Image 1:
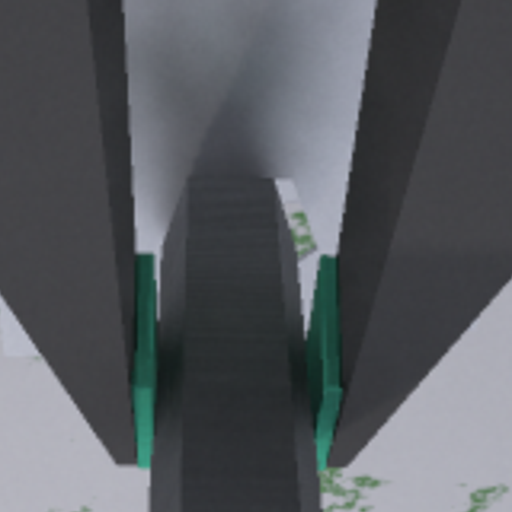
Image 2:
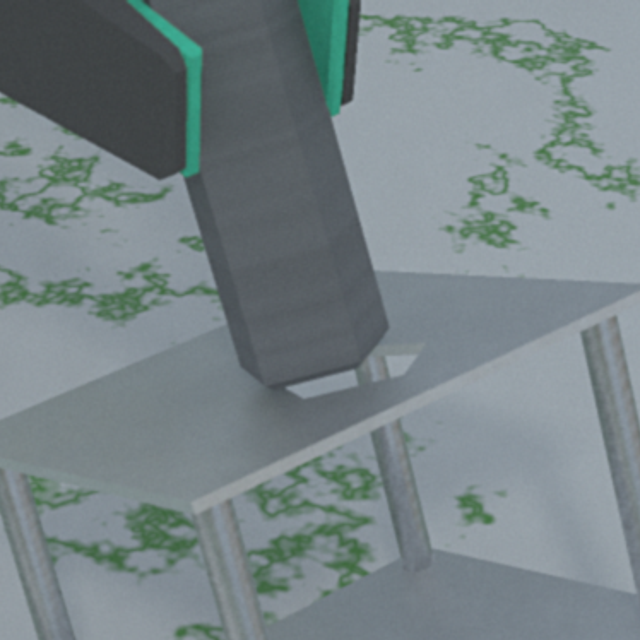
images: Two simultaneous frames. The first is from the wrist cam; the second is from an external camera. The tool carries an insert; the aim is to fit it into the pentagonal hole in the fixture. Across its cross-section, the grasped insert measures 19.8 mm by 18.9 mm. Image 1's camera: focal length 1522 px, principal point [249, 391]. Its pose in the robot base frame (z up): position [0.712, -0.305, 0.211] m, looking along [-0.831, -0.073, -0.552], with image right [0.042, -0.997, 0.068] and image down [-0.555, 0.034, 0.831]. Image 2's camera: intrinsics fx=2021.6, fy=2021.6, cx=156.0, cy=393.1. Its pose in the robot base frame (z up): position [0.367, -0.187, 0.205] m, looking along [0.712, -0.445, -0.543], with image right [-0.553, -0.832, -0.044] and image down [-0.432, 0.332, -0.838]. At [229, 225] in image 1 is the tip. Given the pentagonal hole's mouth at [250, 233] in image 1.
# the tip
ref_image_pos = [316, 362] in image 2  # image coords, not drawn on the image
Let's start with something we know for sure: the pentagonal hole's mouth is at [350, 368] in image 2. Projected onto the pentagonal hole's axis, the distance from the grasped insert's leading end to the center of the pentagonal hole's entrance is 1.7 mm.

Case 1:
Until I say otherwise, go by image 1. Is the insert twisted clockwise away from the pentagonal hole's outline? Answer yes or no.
Yes

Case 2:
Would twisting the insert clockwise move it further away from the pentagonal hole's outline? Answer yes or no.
Yes

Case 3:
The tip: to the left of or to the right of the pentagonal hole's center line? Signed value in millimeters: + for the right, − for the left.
-2.9

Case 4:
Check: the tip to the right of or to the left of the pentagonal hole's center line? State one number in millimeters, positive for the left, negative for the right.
2.9

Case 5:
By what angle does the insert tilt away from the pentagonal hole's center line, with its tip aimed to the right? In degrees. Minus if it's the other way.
2

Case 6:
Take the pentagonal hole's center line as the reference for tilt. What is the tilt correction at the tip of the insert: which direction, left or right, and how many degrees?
Left, 2°

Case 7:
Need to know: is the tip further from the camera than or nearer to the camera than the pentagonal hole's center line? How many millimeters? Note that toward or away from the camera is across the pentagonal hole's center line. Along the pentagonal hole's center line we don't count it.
2.8 mm nearer

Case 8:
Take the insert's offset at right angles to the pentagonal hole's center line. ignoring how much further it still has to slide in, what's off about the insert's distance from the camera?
it's too close

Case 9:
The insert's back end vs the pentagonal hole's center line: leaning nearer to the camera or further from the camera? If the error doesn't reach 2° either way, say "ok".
ok
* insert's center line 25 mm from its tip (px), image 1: [231, 315]
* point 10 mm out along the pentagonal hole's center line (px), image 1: [254, 267]
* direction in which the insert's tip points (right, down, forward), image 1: [-0.02, -0.57, 0.82]
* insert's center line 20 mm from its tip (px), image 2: [273, 213]
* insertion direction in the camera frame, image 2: [0.26, 0.93, 0.25]
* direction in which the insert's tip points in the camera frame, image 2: [0.29, 0.92, 0.27]
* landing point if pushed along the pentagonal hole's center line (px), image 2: [319, 375]
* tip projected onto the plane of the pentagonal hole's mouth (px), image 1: [228, 219]
